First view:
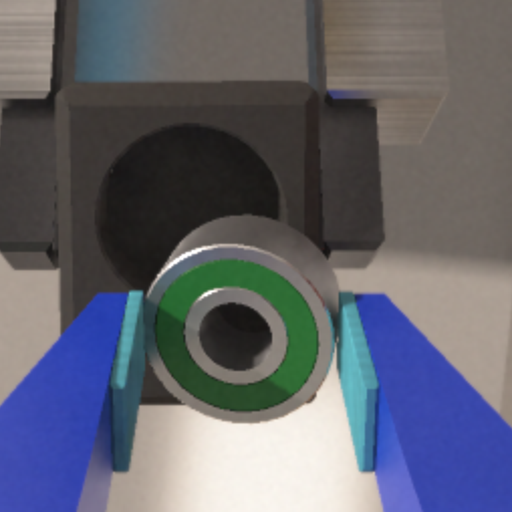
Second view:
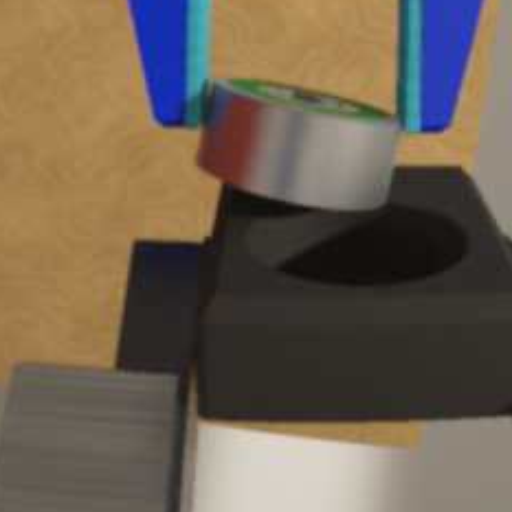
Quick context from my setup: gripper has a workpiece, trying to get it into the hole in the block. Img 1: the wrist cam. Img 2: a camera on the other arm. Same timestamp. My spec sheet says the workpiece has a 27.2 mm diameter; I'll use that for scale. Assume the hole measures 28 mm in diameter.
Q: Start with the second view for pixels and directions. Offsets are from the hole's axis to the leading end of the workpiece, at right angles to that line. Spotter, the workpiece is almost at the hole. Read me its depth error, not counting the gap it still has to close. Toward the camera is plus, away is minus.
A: -11.4 mm
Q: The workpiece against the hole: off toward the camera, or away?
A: away
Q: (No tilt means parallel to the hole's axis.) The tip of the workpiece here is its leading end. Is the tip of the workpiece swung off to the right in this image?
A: No.
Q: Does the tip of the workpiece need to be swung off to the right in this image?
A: Yes.
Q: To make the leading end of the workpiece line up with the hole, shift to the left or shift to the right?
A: Right
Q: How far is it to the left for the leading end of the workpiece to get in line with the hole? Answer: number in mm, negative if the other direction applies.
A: -9.2
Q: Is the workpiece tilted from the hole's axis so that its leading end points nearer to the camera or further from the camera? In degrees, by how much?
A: 9° nearer
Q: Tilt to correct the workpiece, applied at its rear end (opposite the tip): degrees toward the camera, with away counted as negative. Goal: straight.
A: 9°
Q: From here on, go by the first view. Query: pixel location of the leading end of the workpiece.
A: [250, 301]
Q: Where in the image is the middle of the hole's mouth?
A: [191, 218]
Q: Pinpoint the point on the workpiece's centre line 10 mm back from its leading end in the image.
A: [237, 331]
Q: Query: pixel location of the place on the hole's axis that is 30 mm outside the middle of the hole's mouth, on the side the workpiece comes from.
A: [185, 270]
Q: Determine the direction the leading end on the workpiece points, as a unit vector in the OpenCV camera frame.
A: [0.19, -0.27, 0.94]
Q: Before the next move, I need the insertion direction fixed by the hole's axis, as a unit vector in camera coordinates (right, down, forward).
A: [-0.01, -0.13, 0.99]
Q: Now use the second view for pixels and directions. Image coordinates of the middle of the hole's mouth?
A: [357, 236]
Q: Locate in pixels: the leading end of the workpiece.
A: [289, 179]
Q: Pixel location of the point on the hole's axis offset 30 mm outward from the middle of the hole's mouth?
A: [364, 9]
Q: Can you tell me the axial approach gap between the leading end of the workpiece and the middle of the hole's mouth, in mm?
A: 3.6
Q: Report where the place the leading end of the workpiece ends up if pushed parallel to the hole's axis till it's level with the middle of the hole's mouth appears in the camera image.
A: [289, 203]
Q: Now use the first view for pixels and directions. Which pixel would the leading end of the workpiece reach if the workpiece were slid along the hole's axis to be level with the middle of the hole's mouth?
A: [249, 294]
